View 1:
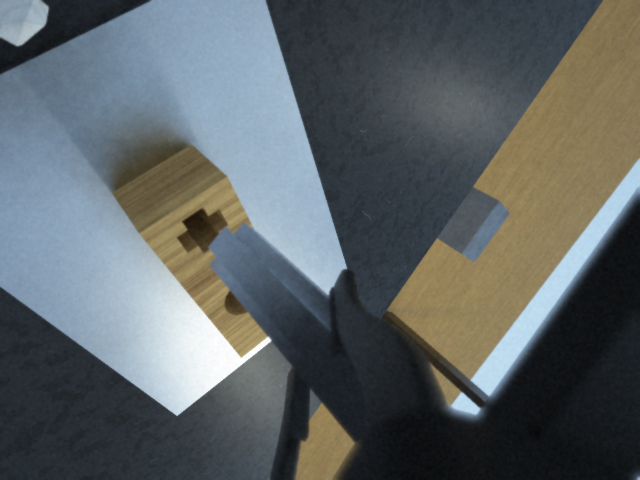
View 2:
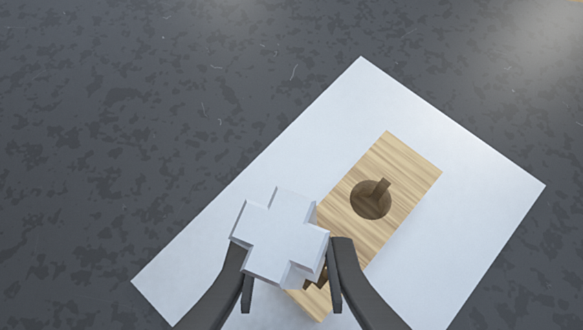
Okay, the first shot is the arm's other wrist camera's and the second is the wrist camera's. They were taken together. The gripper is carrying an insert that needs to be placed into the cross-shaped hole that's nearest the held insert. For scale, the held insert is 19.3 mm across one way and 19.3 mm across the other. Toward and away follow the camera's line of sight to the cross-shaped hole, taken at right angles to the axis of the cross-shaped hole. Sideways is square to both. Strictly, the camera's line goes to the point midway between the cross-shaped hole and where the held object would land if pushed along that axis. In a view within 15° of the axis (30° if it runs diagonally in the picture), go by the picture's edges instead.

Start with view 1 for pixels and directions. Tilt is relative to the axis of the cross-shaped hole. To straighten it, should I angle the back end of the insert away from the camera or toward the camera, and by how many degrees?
Away from the camera, 6 degrees
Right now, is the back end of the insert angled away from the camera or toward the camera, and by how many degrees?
Toward the camera, 6 degrees
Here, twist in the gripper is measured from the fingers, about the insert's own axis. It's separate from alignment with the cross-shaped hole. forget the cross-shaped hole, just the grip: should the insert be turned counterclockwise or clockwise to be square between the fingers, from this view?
counterclockwise
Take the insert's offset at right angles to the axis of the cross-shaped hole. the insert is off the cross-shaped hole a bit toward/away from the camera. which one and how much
toward, 4.5 mm
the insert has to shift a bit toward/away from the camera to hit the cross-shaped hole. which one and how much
away, 4.5 mm
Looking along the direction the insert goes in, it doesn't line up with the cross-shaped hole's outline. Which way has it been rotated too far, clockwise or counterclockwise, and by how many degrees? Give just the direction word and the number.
counterclockwise 20
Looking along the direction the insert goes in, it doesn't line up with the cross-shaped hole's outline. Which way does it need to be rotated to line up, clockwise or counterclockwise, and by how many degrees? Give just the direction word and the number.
clockwise 20
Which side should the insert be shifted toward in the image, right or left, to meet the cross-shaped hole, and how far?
Left, 4.4 mm
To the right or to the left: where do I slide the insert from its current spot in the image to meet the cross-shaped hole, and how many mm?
To the left, 4.4 mm
